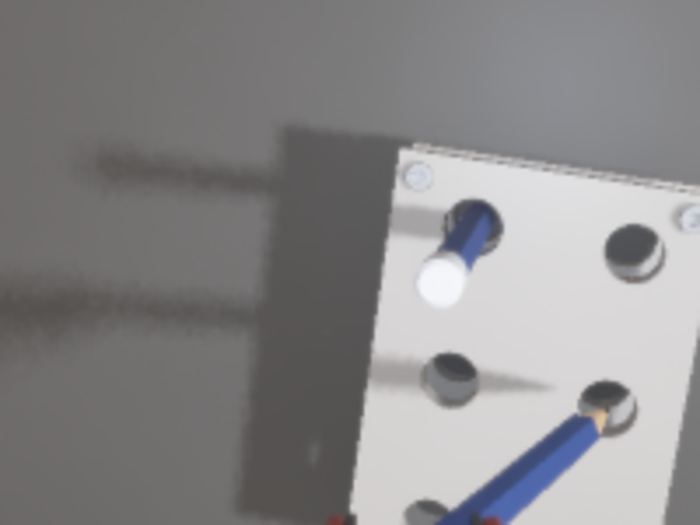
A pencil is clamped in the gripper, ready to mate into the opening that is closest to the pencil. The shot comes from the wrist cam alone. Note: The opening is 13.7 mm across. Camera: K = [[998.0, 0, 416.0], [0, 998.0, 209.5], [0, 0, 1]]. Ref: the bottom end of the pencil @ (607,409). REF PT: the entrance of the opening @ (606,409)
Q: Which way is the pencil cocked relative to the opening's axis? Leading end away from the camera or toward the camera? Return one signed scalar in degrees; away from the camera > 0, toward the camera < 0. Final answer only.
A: 3.7
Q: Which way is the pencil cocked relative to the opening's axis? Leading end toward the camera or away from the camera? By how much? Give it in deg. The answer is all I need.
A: 3.7 degrees away
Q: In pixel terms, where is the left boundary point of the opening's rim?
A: (576,412)
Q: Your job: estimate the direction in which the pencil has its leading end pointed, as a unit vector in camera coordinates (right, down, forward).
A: [0.49, -0.10, 0.87]
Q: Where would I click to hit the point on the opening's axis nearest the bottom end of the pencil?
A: (608,426)
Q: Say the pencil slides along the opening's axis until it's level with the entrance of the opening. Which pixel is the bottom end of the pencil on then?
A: (605,393)
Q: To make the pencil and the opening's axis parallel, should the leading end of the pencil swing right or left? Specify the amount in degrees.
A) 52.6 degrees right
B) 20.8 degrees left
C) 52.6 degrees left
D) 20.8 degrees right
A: B
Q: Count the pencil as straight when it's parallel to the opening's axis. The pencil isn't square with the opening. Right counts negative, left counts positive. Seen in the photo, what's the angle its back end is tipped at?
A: 20.8°
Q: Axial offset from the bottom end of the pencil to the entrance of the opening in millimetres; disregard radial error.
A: Hard to tell from this far: probably 3 to 28 mm. A closer look would settle it.
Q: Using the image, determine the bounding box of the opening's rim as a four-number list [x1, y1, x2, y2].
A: [576, 380, 636, 437]
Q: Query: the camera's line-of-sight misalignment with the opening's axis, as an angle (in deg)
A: 18.4
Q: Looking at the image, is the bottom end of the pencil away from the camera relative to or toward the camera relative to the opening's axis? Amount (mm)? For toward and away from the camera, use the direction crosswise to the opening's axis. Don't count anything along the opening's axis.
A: 3.8 mm toward
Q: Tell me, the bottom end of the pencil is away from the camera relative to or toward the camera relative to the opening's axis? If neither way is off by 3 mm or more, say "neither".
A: Toward
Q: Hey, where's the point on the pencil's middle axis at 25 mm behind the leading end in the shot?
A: (566,444)
